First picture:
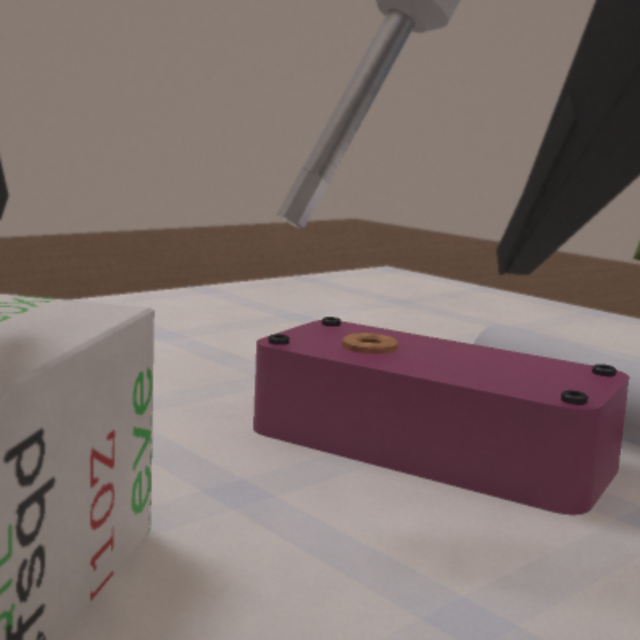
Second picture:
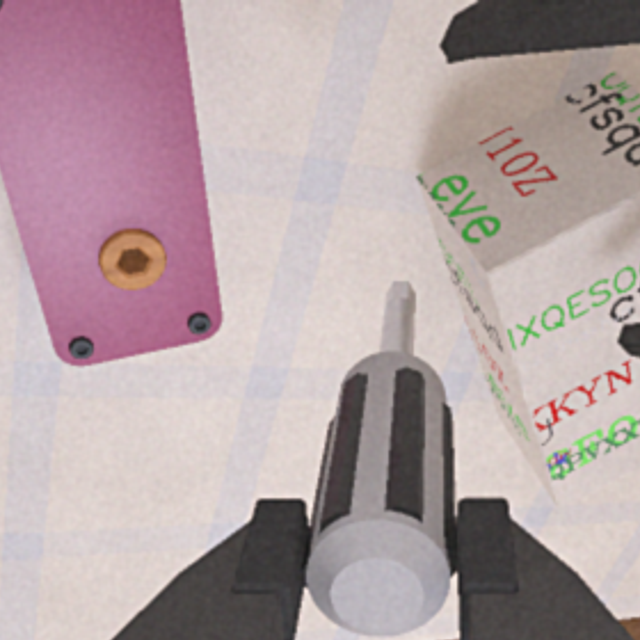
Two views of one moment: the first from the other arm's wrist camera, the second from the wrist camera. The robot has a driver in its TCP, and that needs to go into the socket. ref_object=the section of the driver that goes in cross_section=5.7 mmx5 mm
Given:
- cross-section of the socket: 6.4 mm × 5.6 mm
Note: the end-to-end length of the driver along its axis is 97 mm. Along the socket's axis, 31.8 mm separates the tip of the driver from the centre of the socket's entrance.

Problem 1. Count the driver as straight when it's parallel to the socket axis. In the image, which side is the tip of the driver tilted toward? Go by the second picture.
Right

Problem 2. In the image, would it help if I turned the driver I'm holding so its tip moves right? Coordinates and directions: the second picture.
No

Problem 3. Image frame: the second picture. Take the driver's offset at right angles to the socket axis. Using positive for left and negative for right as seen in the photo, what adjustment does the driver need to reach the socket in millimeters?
+44.0 mm

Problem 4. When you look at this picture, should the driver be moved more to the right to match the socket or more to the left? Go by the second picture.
left

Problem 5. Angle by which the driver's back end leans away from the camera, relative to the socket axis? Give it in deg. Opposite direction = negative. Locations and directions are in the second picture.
-24

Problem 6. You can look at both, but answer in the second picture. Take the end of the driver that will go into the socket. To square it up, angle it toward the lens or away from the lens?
Toward the lens
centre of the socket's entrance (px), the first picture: x=370, y=339
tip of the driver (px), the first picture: x=289, y=222
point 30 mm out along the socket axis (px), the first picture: x=377, y=214
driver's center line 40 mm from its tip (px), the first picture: x=391, y=36
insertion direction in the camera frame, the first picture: [-0.05, 0.98, 0.18]
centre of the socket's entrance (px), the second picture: x=134, y=262
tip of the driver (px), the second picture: x=401, y=293
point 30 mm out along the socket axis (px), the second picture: x=168, y=354
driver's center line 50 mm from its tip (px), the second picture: x=391, y=409
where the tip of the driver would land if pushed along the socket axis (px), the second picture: x=345, y=205
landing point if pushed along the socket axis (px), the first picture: x=282, y=385

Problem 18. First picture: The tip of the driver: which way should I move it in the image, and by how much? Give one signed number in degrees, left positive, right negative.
-25°

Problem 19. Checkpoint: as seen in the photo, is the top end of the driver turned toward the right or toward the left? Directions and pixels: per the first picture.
right
